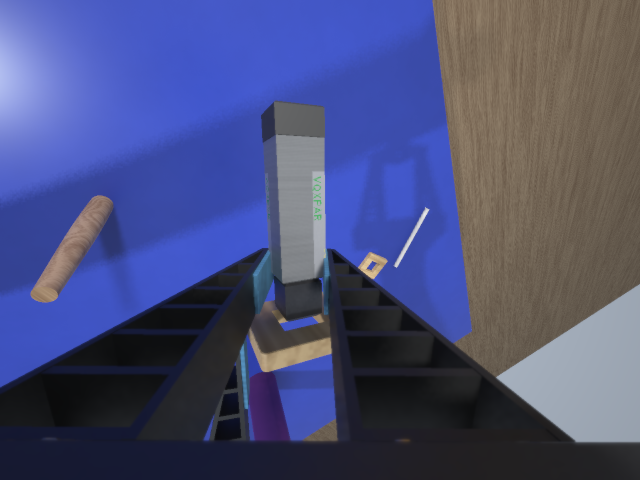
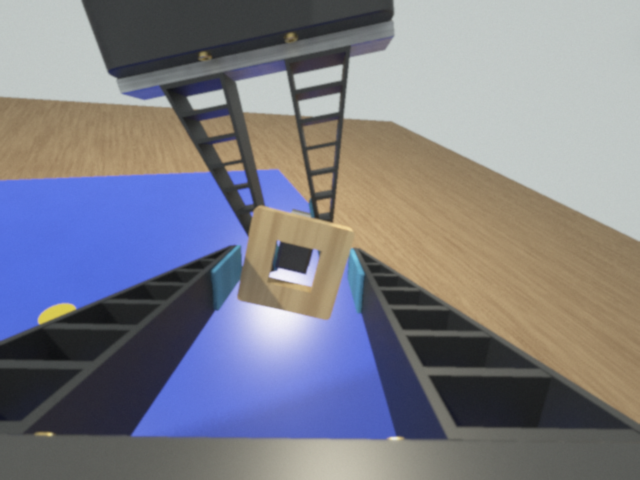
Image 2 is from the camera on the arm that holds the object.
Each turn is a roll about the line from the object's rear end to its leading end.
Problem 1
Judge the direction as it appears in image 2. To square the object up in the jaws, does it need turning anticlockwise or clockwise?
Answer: anticlockwise

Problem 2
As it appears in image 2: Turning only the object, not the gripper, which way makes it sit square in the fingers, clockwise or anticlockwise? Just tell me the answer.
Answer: anticlockwise

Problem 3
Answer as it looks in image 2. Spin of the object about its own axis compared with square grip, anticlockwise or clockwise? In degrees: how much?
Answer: 13 degrees clockwise

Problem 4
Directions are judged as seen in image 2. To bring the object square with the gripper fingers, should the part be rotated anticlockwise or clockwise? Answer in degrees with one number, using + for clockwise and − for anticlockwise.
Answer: -13
